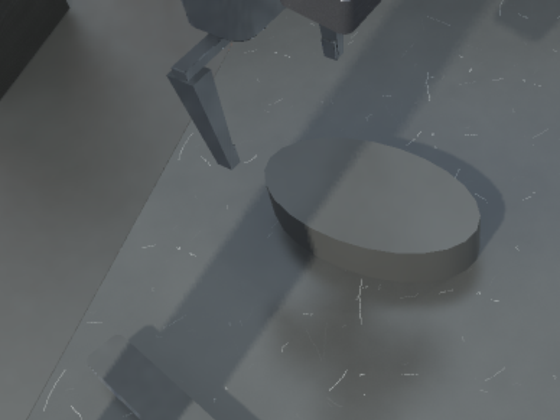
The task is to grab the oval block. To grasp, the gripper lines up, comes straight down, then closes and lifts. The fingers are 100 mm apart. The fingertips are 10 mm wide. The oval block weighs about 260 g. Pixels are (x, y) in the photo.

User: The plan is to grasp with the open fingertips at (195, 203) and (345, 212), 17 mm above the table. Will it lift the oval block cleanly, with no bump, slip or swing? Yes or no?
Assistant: No
